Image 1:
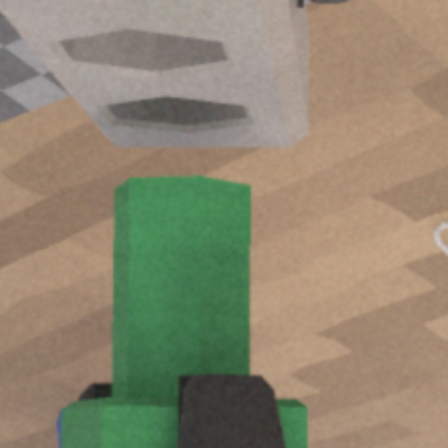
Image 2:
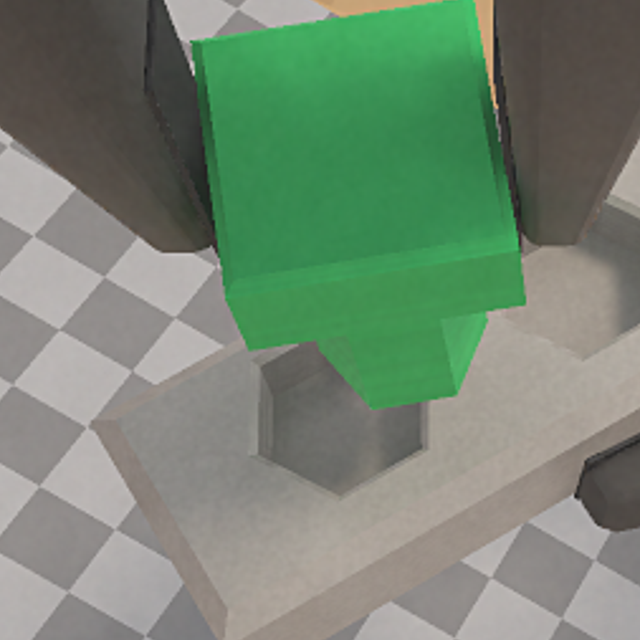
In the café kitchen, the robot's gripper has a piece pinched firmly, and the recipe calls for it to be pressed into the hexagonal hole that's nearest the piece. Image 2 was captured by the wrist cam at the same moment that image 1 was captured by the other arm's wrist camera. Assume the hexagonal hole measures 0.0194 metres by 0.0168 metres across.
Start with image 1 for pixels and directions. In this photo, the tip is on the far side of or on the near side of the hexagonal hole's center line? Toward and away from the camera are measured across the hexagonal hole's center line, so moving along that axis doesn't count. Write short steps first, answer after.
Image 1: tip at (182, 187), hexagonal hole at (177, 115)
Image 2: tip at (403, 335), hexagonal hole at (338, 404)
Let g be the gap along the axis, d the offset away from image 1's camera, and s the offset to the right in image 1
s ≈ 0.7 mm
In image 1 it looks 8.4 mm out along the axis: 0.98 g + 0.21 d = 8.4
In image 2 it looks 8.3 mm across the axis (right is positive): -1.0 d + 0.07 s = 8.3
Solving: g = 10.3 mm, d = -8.3 mm
So: Near side
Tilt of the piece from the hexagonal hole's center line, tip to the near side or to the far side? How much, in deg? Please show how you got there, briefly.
If it were straight, the piece would be seen about 80° from end-on
It's seen about 80° from end-on
Its tail end leans 80 - 80 = 0°
So: 0°
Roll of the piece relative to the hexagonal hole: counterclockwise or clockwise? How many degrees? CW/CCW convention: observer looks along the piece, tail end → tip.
Clockwise, 22°
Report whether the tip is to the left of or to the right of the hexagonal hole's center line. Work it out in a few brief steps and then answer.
Tip at (182, 187), hexagonal hole at (177, 115)
Gap along the axis ≈ 10.4 mm
Pushed straight in, it lands at (182, 101)
Its miss has a component of 5.4 px right
Scale that way ≈ 8.27 px/mm
Offset = 5.4 / 8.27 = 0.7 mm
So: Right
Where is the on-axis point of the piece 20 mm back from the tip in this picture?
(180, 355)
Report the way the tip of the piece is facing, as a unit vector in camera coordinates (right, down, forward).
[0.00, -1.00, 0.09]
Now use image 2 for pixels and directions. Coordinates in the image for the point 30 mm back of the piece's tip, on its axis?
(362, 181)
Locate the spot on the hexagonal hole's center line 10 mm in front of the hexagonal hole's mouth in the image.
(324, 364)
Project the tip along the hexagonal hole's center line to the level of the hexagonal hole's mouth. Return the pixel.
(415, 378)
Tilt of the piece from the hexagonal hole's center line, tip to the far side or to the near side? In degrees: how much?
0°
